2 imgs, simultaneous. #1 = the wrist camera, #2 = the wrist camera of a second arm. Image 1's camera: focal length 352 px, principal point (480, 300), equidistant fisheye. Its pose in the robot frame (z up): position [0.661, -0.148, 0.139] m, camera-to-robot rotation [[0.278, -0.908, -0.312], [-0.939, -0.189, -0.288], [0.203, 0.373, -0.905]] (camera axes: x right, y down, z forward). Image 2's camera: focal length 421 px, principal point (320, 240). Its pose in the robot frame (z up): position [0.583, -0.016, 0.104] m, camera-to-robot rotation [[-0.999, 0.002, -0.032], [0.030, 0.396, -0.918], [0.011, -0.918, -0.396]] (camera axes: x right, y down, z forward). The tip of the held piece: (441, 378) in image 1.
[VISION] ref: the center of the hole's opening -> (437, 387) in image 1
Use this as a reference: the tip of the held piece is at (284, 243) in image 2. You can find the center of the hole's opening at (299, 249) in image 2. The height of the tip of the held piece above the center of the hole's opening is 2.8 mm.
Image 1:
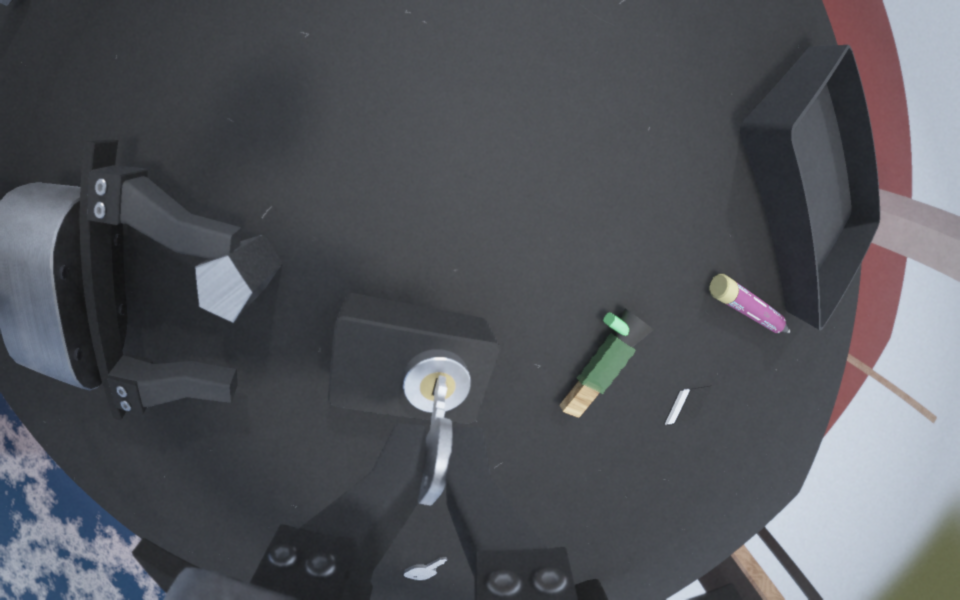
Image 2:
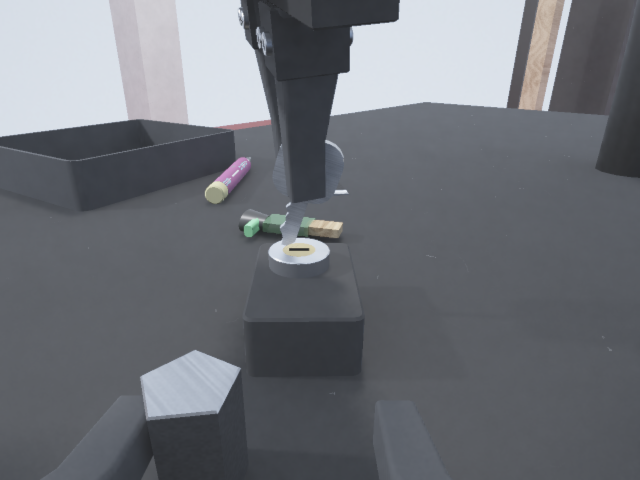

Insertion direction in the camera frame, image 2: [-0.01, 0.92, 0.40]
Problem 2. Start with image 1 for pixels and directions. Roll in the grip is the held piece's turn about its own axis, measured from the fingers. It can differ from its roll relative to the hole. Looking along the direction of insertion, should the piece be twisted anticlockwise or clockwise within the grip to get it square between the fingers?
anticlockwise
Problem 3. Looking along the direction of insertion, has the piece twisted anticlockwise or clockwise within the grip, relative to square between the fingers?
clockwise
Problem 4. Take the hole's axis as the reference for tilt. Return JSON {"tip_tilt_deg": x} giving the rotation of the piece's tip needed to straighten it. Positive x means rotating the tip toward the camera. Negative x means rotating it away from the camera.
{"tip_tilt_deg": -13}
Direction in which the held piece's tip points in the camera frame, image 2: [-0.30, 0.82, 0.48]
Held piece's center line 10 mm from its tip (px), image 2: (290, 223)
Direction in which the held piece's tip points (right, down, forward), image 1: [0.00, -0.59, 0.80]
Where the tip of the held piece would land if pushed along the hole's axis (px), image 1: (441, 373)
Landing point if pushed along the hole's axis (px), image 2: (284, 249)
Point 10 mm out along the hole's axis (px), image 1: (440, 403)
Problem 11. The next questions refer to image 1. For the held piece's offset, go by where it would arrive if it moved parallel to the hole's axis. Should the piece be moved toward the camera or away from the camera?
away from the camera
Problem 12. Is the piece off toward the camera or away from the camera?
toward the camera
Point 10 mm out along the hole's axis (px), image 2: (298, 227)
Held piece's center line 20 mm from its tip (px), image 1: (437, 424)
